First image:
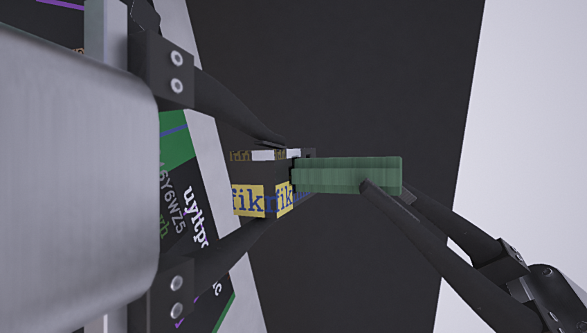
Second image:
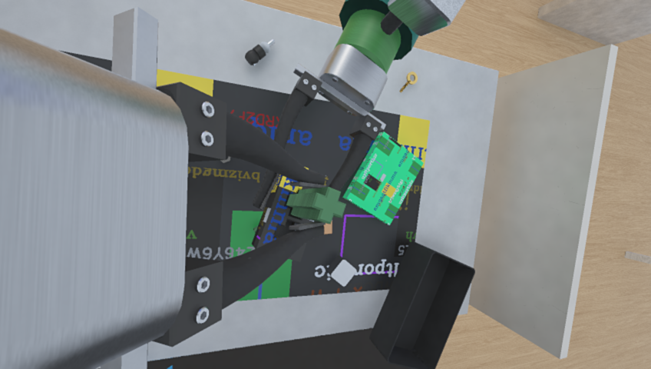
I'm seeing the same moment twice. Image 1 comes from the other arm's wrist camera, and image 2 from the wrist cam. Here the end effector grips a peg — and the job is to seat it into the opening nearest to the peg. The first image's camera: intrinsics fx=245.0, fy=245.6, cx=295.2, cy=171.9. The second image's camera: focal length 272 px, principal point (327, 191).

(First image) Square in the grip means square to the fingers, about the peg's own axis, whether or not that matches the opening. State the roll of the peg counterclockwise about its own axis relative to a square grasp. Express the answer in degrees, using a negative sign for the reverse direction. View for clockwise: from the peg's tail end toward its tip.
-19
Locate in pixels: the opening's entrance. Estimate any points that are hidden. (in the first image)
(296, 174)
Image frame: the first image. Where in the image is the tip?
(296, 174)
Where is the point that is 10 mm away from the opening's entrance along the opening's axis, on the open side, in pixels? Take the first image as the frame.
(311, 174)
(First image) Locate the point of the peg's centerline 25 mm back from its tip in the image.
(335, 174)
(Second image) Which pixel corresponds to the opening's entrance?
(299, 204)
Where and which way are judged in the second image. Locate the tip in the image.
(299, 203)
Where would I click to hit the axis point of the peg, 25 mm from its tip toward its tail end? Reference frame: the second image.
(309, 204)
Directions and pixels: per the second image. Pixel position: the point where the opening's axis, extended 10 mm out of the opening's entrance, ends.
(303, 204)
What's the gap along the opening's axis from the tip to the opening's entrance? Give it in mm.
0.2 mm
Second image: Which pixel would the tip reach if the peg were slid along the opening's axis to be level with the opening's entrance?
(299, 203)
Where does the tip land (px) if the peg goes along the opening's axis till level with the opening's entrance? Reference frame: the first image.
(296, 174)
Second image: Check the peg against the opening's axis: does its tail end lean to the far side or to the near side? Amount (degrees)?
0°
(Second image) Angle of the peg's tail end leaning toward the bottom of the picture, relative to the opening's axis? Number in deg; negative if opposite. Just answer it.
0
